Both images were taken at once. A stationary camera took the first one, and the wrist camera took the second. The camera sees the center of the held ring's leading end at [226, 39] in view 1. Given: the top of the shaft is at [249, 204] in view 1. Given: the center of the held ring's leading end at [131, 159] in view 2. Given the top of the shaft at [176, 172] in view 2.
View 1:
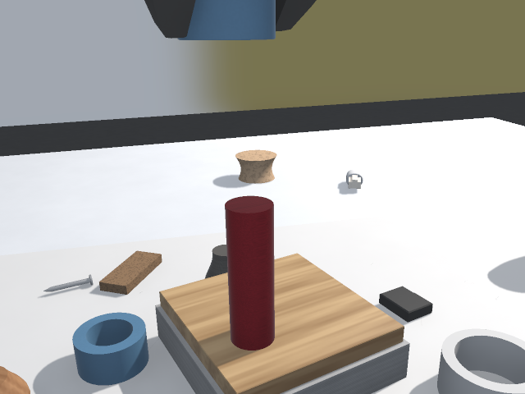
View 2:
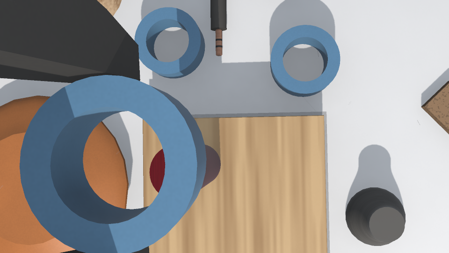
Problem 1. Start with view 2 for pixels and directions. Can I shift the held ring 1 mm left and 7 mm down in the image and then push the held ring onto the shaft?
Yes. It's already straight, so go ahead.

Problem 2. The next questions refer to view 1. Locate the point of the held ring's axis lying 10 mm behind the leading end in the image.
[226, 8]

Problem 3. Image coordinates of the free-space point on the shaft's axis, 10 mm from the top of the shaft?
[248, 180]

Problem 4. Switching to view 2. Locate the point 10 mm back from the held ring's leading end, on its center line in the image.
[118, 162]

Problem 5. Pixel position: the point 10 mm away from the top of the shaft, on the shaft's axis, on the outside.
[171, 174]

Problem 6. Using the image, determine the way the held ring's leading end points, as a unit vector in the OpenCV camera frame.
[0.06, 0.01, 1.00]

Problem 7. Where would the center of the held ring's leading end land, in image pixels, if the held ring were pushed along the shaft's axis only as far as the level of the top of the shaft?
[180, 153]

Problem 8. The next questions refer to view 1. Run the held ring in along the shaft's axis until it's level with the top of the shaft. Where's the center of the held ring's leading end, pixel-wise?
[233, 206]
